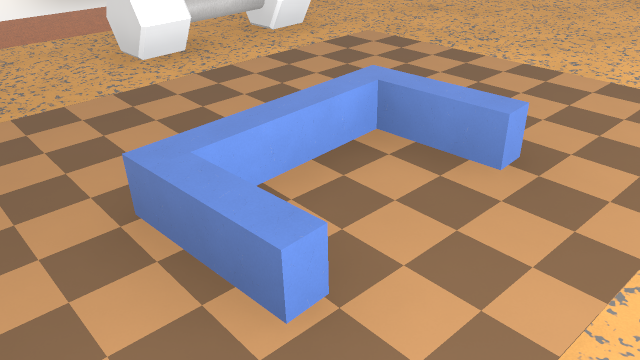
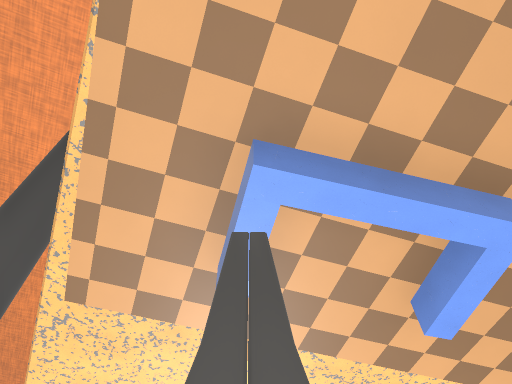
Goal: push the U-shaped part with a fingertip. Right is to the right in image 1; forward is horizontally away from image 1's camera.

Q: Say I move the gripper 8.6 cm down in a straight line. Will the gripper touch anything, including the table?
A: No
